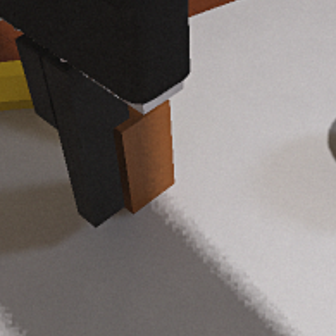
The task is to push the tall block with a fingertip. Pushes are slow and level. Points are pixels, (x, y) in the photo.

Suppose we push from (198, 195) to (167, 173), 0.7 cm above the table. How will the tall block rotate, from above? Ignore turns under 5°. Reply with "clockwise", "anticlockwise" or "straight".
anticlockwise
